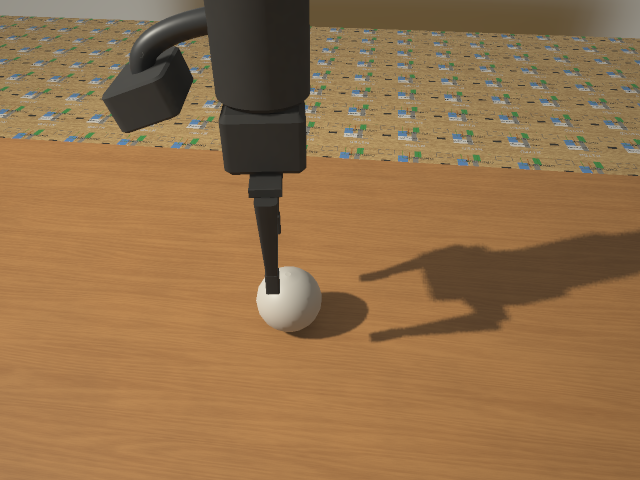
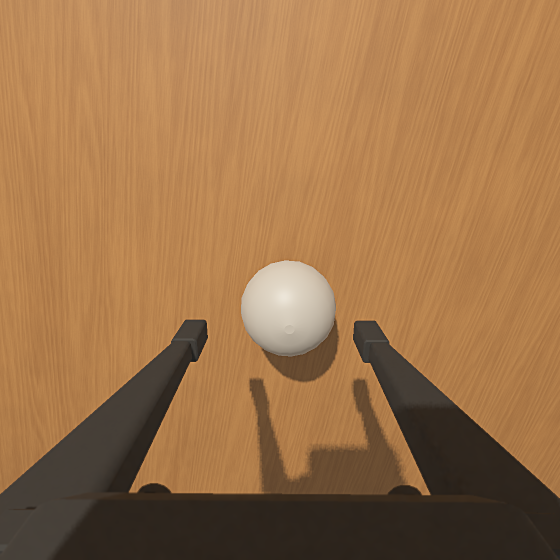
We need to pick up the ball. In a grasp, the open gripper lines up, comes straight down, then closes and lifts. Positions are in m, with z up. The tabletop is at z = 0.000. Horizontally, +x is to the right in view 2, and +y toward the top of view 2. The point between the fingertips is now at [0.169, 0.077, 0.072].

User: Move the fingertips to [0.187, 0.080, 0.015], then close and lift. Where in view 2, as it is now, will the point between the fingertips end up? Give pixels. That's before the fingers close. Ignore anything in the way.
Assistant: [311, 280]

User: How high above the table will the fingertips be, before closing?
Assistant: 0.015 m

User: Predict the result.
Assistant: A finger hits the ball on the way in.
